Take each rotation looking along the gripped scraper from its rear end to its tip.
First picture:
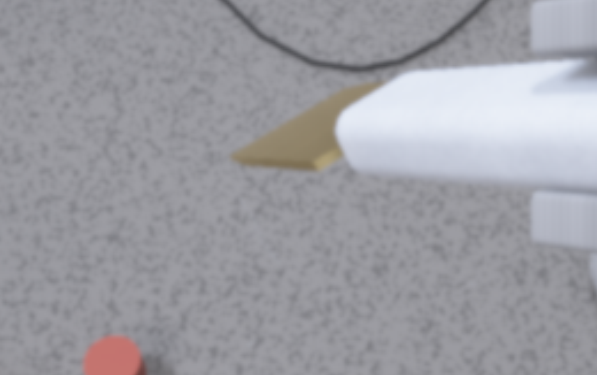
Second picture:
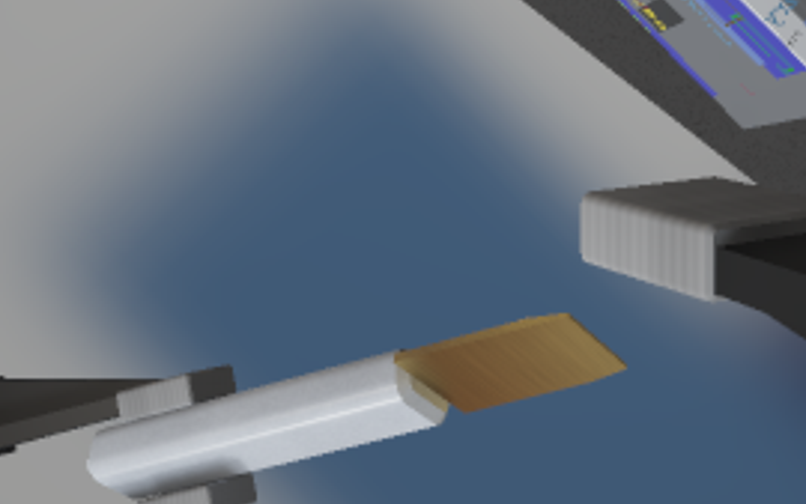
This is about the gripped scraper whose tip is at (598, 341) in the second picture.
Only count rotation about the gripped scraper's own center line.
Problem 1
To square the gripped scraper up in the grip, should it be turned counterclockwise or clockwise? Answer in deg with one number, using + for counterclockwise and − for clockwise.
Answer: -29
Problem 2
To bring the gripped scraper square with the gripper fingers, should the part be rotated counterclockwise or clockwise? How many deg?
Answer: Clockwise, 29°
